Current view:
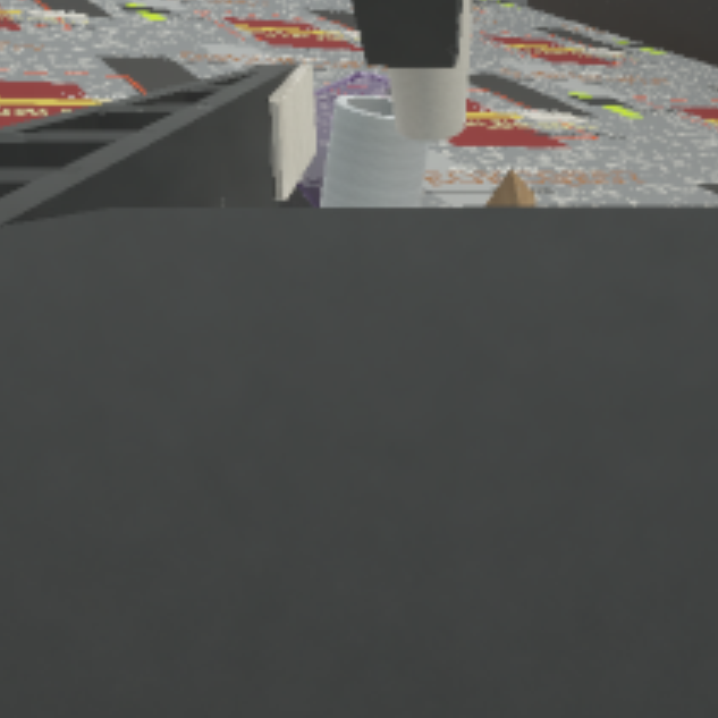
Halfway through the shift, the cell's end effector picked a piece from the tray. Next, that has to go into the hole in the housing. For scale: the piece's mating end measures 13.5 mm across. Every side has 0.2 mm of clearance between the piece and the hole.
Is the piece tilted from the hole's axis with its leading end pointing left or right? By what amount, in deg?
right, 11 degrees

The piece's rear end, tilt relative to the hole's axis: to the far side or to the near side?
near side

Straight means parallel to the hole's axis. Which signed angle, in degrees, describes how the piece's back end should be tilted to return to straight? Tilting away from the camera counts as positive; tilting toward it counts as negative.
+13°

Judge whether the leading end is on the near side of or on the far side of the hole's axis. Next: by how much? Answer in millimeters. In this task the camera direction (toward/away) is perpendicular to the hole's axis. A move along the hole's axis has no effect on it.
Hard to tell from this view: probably between 28.0 mm to the near side and 16.0 mm to the near side. A closer look or another angle would help.
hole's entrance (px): (385, 106)
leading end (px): (430, 125)
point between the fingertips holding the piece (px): (423, 34)
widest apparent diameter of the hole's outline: 77 px
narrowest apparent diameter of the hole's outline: 16 px
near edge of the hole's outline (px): (382, 115)
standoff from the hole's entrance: 2.6 mm
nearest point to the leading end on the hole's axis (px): (387, 92)
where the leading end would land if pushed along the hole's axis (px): (427, 141)
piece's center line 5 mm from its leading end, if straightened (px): (435, 95)
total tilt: 16 degrees
